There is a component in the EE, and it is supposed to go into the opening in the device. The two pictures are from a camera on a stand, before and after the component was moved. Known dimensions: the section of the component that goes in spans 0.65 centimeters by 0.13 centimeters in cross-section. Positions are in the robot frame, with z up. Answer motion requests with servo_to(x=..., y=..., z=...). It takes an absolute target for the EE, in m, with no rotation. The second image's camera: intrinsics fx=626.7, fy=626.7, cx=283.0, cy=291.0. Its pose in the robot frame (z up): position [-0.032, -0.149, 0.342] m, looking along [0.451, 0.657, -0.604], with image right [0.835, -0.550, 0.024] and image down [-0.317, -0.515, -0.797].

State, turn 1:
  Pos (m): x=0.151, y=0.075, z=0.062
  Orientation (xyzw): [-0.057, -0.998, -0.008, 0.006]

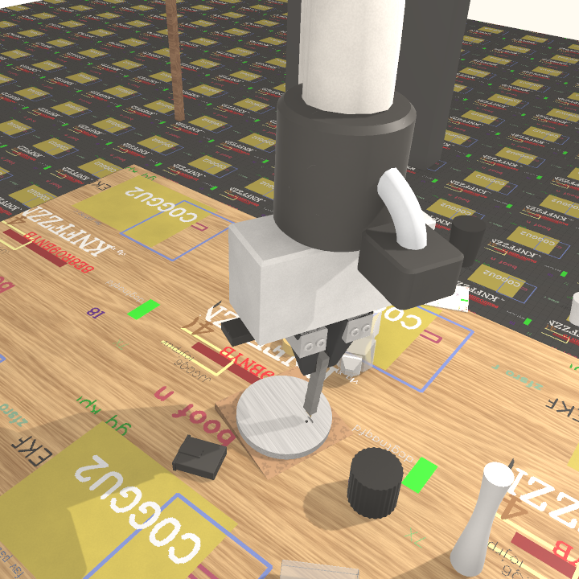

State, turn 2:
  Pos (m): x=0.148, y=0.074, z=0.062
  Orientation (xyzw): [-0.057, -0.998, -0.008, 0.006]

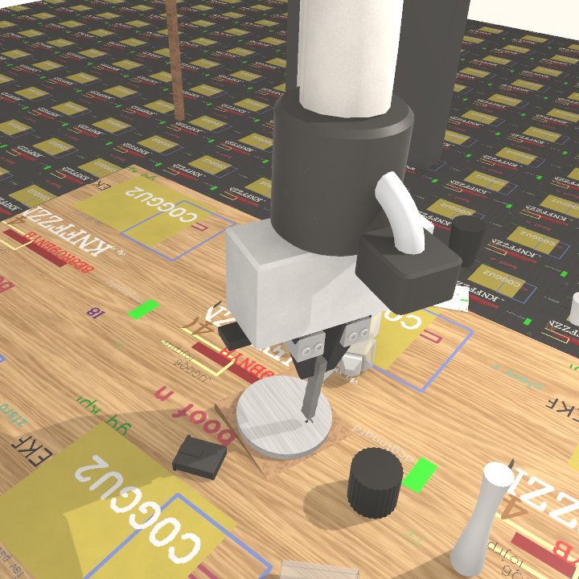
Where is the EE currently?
x=0.148, y=0.074, z=0.062

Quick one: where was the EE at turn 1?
x=0.151, y=0.075, z=0.062

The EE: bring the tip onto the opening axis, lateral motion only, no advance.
servo_to(x=0.152, y=0.074, z=0.062)

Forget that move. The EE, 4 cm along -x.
servo_to(x=0.108, y=0.074, z=0.062)
